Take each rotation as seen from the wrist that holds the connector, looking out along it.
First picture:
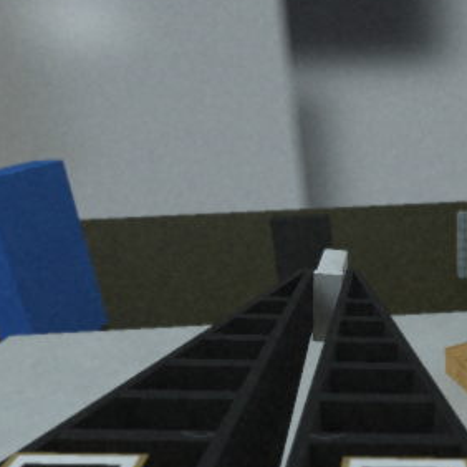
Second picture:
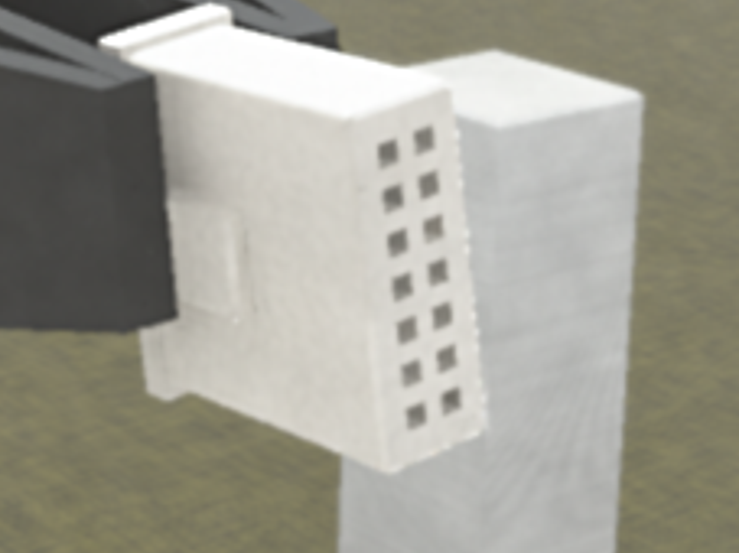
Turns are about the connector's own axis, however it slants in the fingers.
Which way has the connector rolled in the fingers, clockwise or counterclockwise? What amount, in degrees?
3 deg clockwise
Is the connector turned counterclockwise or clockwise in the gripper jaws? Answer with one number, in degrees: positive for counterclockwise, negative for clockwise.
-3
